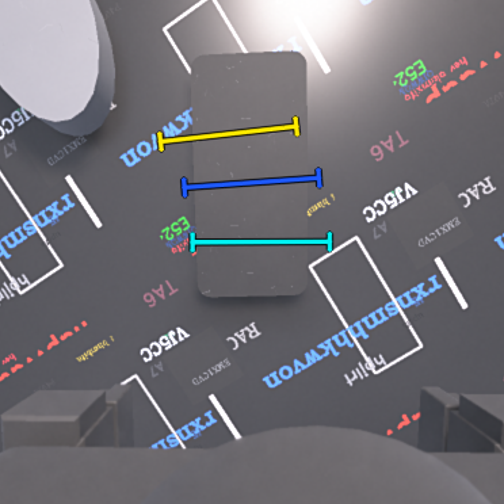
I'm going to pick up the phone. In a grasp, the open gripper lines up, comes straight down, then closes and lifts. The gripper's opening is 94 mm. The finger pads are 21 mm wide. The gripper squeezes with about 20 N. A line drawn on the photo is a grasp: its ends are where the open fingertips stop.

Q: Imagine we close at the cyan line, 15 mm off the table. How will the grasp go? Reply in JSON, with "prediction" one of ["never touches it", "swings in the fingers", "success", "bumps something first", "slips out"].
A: {"prediction": "never touches it"}
